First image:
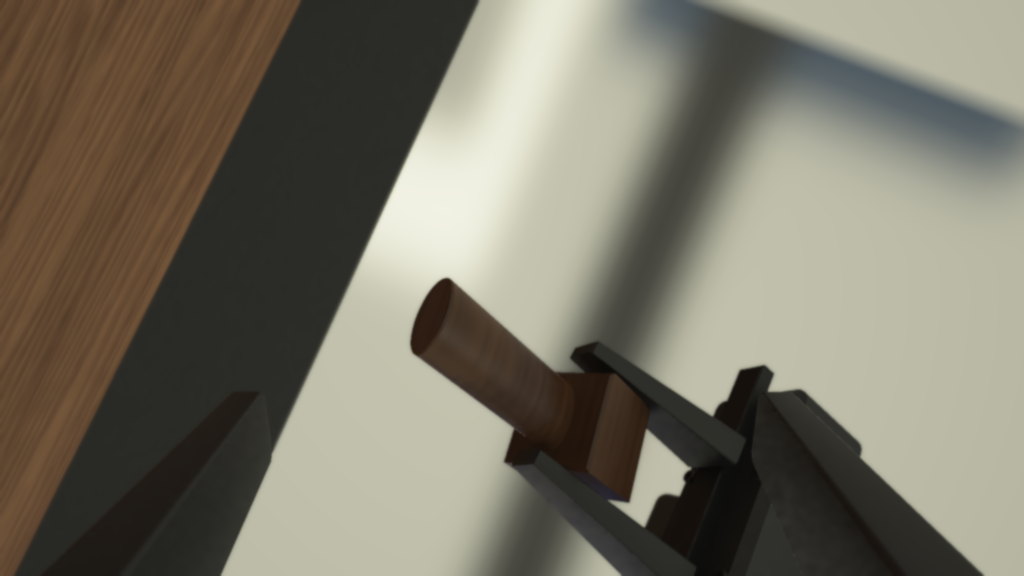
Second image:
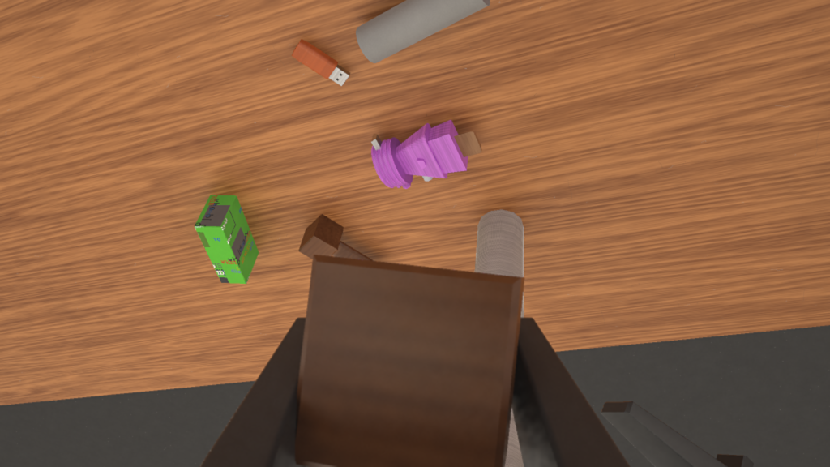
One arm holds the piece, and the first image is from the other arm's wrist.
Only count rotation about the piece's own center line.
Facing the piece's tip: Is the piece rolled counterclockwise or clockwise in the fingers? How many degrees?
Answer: Counterclockwise, 6 degrees
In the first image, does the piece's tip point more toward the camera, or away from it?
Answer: Toward
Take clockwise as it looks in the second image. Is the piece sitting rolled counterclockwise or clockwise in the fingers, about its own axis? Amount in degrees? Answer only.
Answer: Clockwise, 6 degrees
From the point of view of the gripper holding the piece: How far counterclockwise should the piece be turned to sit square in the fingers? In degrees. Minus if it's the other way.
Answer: +6
